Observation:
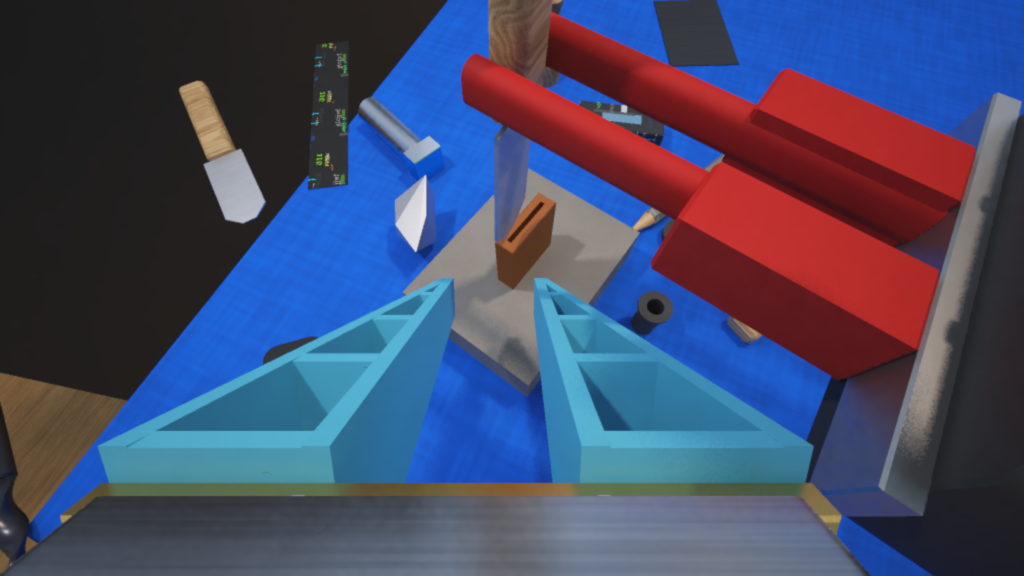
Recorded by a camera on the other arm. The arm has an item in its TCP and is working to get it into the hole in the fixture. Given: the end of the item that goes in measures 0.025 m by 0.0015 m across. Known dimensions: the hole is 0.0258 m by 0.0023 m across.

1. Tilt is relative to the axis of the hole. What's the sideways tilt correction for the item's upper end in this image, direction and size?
Left, 2°
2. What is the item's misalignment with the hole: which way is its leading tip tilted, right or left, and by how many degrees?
Left, 2 degrees
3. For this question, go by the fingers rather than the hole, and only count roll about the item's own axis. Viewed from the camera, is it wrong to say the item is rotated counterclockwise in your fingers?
No
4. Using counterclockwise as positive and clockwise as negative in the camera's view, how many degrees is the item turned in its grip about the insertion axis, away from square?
+11°
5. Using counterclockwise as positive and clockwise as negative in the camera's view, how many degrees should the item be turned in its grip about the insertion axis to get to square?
-11°
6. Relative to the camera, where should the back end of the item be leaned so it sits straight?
Toward the camera
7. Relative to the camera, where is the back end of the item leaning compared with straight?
Away from the camera
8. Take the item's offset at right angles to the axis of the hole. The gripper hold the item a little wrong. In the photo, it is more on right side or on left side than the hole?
Left side
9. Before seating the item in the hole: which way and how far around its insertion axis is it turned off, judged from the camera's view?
counterclockwise 11°
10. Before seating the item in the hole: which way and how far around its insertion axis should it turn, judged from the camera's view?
clockwise 11°
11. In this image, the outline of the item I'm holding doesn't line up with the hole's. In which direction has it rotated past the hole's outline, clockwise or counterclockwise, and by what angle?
Counterclockwise, 11°.
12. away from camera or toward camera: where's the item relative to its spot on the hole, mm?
toward camera, 10.0 mm
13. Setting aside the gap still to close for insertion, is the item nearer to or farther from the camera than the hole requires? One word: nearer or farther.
nearer
